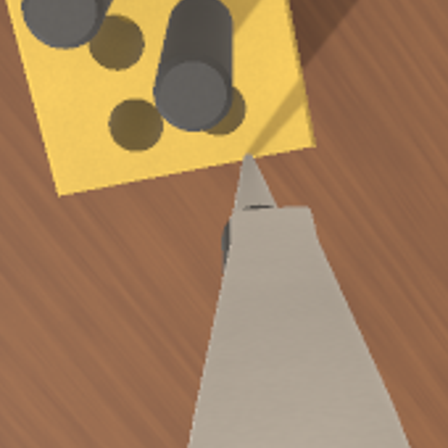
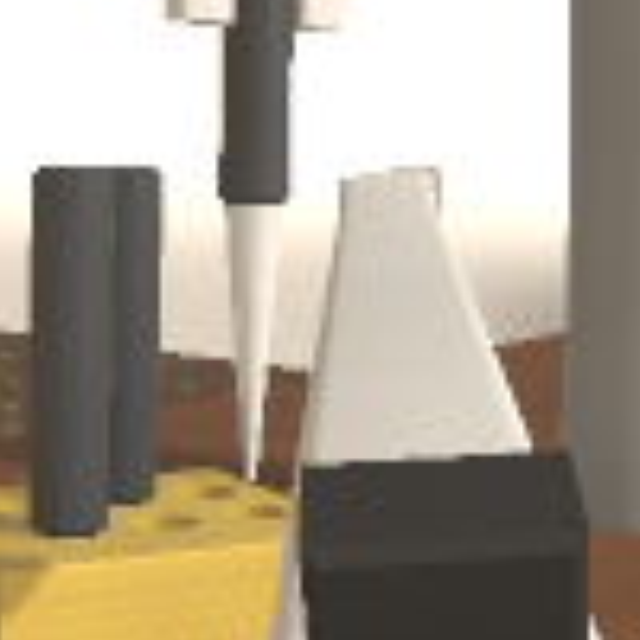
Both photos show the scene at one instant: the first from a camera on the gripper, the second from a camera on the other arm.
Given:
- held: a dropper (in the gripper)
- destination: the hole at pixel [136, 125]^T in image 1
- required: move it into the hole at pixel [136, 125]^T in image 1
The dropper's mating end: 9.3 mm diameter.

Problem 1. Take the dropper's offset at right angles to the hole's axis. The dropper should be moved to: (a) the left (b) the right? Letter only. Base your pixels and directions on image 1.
a
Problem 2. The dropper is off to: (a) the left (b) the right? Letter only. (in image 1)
b
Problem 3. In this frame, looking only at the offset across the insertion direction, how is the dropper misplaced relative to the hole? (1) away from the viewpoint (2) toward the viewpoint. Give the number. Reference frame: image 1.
1
